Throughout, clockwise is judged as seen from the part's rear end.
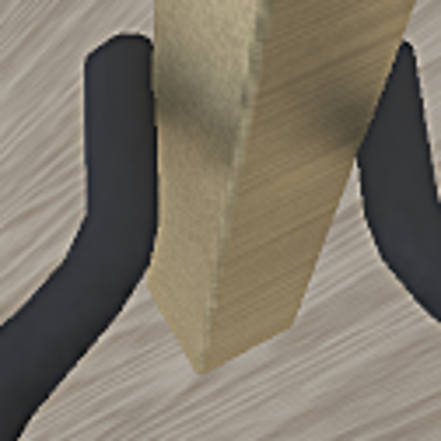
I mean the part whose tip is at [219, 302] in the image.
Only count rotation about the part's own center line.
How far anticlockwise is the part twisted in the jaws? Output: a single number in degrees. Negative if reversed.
26

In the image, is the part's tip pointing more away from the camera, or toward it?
Away
